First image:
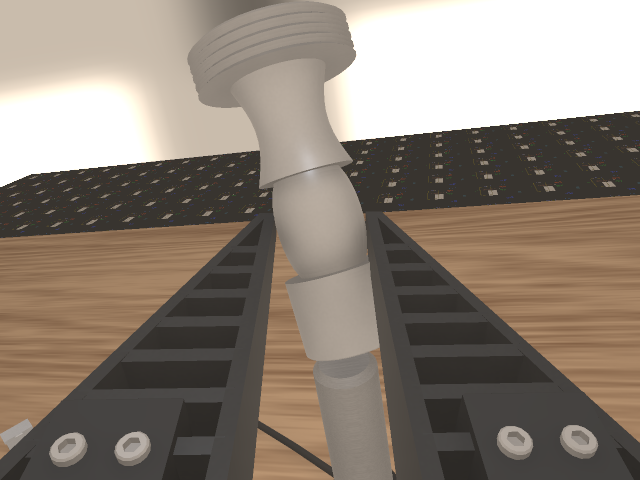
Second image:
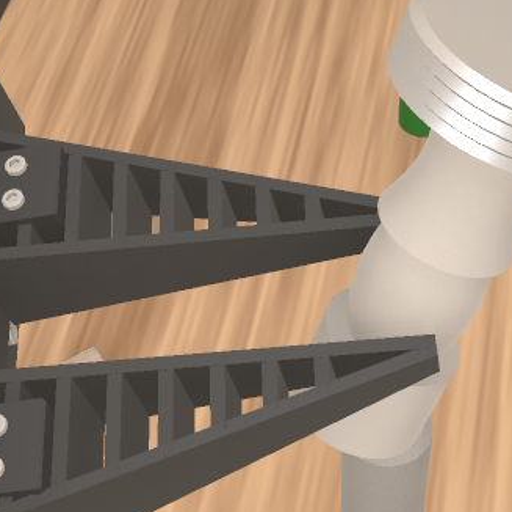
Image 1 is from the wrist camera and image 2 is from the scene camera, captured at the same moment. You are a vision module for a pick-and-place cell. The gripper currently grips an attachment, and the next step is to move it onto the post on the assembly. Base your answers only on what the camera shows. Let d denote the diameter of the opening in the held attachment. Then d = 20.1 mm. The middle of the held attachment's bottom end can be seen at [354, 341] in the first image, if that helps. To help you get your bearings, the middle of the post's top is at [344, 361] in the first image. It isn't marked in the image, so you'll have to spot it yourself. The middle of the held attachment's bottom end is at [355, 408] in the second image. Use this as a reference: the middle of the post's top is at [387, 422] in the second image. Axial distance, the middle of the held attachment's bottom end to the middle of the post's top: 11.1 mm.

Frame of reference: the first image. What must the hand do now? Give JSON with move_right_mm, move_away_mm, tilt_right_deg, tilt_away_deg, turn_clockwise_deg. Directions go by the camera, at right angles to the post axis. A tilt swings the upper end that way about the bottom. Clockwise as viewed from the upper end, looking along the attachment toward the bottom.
{"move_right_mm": -3.7, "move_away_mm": 7.1, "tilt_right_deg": 7, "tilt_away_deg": -20, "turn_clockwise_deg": 0}
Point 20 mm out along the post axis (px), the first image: [334, 301]
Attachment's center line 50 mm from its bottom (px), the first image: [301, 157]
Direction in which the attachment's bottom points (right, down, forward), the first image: [0.28, 0.96, 0.05]
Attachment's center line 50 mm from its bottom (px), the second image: [458, 206]
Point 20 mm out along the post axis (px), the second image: [390, 361]
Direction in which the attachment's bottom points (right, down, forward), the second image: [-0.29, 0.68, 0.68]
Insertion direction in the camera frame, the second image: [0.05, 0.59, 0.81]
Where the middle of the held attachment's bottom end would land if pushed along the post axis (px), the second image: [354, 440]
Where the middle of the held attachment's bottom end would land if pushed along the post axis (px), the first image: [359, 375]
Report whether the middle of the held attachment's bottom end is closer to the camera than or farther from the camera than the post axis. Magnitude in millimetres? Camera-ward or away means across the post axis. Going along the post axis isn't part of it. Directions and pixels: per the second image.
Closer, 4.7 mm
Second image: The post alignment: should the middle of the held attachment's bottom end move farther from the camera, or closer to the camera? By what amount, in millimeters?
Farther, 4.7 mm
